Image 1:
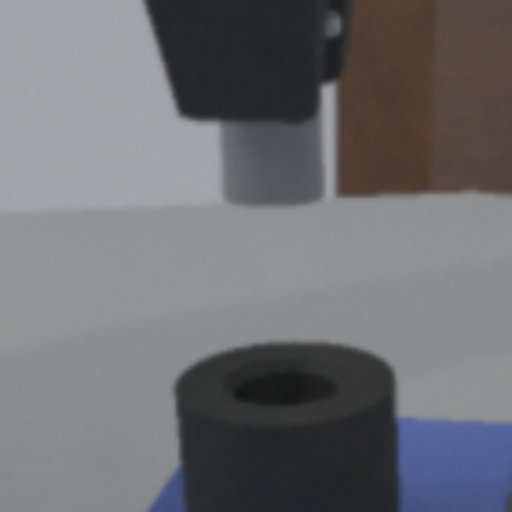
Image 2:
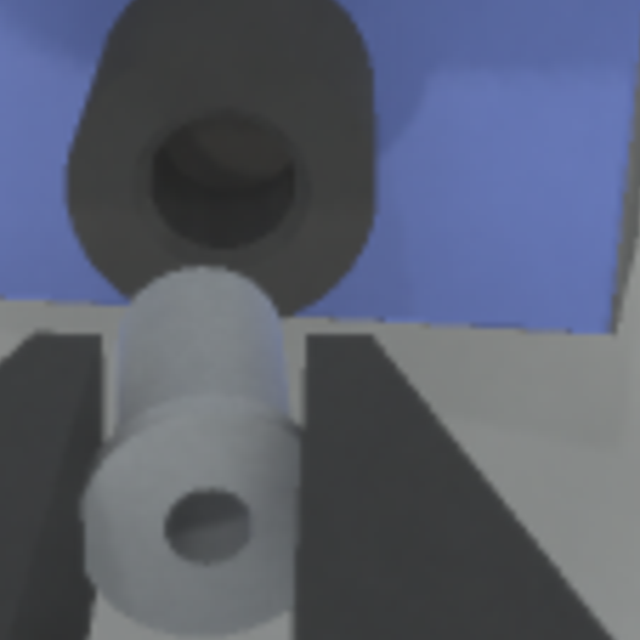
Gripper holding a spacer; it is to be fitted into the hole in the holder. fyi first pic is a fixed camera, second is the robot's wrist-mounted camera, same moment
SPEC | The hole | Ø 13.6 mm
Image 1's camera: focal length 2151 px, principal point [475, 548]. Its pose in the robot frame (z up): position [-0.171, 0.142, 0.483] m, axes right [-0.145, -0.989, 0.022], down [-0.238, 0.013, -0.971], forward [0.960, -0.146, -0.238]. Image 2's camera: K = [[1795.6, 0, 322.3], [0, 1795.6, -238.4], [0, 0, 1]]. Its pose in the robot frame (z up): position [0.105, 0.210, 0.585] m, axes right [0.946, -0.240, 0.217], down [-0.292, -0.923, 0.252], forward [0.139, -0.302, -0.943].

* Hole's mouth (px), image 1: [285, 381]
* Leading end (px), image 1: [273, 196]
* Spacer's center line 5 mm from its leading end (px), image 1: [272, 156]
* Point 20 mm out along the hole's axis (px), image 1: [276, 234]
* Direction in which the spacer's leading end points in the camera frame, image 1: [0.00, 0.93, 0.36]
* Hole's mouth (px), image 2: [221, 190]
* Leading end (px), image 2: [200, 341]
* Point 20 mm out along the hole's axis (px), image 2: [204, 307]
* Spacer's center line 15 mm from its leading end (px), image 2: [205, 459]
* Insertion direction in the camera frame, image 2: [0.01, -0.24, 0.97]
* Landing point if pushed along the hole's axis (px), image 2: [221, 189]
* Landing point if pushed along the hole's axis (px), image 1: [285, 381]
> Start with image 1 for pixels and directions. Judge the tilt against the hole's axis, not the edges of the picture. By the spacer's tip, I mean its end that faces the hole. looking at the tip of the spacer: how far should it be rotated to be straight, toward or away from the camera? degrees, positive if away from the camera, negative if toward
+5.8°
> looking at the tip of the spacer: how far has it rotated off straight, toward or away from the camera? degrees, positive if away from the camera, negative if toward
-5.8°
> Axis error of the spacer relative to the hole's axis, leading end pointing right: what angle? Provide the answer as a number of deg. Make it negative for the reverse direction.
-1.4
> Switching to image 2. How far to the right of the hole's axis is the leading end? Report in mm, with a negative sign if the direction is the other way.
0.0
